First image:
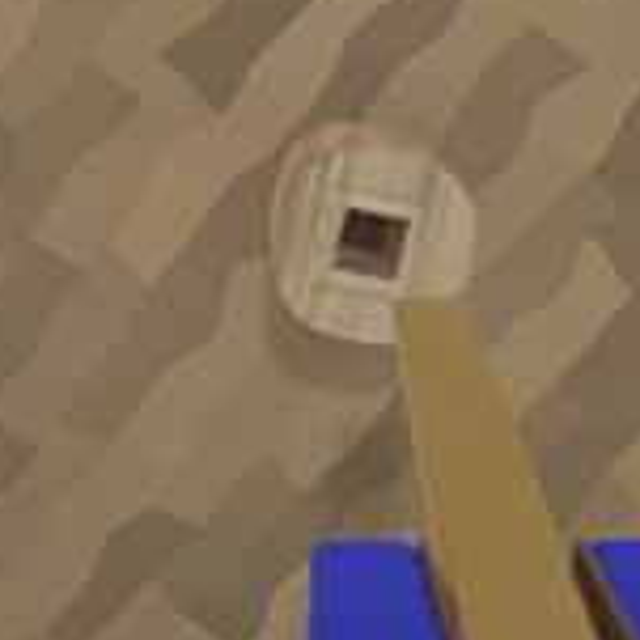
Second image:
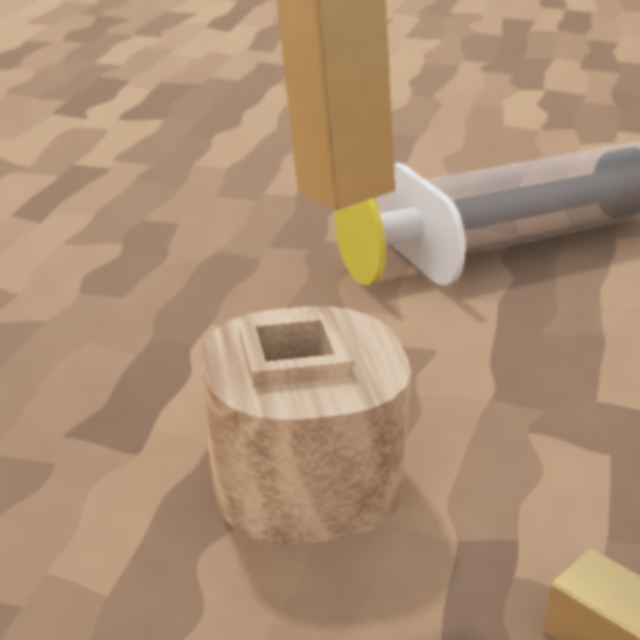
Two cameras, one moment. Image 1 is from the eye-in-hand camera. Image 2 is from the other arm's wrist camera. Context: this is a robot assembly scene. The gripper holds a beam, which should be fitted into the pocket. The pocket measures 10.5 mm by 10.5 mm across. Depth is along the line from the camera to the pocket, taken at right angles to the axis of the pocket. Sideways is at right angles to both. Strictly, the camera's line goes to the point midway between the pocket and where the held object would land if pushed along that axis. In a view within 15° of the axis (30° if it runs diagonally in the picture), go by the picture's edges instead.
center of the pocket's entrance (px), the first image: (371, 244)
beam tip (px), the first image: (431, 332)
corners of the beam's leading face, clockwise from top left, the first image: (392, 302), (463, 293), (470, 362), (399, 370)
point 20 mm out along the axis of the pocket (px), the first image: (388, 282)
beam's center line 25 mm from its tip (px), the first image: (448, 389)
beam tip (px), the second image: (346, 189)
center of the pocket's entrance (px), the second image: (294, 340)
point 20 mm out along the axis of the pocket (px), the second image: (292, 217)
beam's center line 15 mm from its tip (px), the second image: (336, 75)
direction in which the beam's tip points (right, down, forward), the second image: [0.08, 0.80, 0.59]
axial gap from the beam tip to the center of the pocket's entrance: 25.3 mm
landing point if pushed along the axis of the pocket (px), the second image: (342, 350)
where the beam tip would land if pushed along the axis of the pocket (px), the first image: (405, 279)
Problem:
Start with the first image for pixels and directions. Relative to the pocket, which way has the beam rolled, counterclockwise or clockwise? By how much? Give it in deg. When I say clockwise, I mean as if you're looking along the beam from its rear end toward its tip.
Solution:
counterclockwise, 20°
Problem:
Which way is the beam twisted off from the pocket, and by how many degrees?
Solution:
Counterclockwise, 20°
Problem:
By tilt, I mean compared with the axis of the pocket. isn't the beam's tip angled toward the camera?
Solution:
no
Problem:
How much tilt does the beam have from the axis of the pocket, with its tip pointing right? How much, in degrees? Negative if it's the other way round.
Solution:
3
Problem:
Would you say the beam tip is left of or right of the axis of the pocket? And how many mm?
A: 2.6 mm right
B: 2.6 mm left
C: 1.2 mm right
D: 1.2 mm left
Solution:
A
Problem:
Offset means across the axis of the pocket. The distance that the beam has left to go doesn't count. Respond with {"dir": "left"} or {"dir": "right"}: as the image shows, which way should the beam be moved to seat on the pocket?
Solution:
{"dir": "left"}
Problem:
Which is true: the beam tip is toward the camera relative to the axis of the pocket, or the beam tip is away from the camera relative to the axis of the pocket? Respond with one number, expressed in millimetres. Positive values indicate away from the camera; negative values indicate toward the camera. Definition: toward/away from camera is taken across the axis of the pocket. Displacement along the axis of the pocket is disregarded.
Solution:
7.5
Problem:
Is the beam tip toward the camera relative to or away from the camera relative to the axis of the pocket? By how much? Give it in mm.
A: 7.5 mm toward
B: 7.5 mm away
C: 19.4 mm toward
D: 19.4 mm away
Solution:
B
